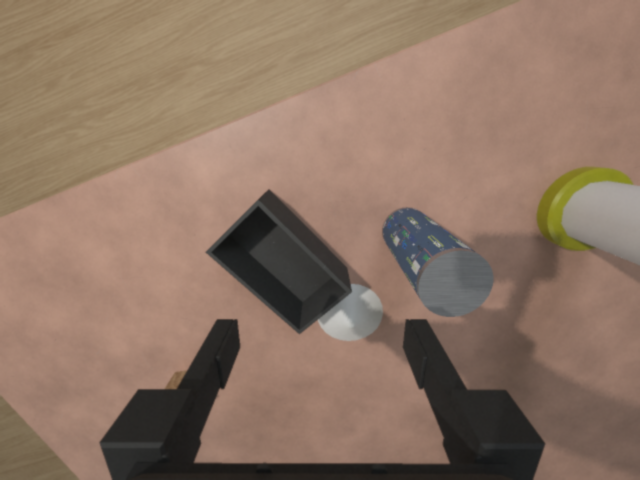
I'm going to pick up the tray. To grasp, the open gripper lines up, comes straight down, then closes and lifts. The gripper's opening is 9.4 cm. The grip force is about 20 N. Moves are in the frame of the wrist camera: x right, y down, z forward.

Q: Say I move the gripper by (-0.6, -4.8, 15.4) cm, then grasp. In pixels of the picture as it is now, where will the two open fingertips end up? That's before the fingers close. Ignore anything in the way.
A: (272, 244) and (358, 244)

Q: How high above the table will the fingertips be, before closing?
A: 1.9 cm

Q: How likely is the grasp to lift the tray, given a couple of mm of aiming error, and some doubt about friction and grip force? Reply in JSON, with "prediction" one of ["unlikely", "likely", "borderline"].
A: {"prediction": "likely"}

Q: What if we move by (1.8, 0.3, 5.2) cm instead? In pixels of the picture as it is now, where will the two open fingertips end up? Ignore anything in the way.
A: (282, 315) and (408, 315)

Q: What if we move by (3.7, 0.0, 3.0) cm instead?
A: (306, 318) and (445, 318)

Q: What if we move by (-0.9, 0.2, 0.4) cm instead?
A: (225, 333) and (386, 334)

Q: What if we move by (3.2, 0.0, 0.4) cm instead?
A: (296, 331) and (457, 331)
